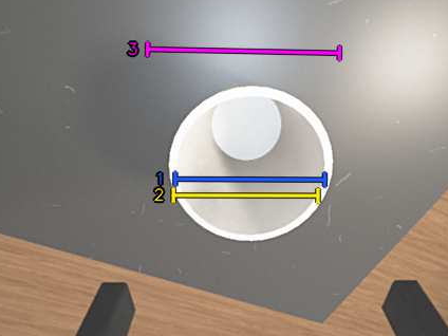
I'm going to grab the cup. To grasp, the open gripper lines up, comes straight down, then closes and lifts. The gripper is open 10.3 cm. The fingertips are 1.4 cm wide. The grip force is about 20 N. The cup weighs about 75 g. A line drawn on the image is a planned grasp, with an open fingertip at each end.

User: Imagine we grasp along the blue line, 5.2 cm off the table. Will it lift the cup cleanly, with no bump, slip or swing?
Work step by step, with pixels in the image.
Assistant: Open fingertips: [175, 179] and [324, 179]
Way in: clear.
The fingers overlap it by 4.0 cm from their tips.
Width at the pads: 7.7 cm
Once gripped, the pads press on it about 20° from head-on.
Weight: about 75 g
Center of mass: [248, 144], 2.2 cm horizontally from the middle of where it's gripped
The pads can hold that.
Answer: Yes
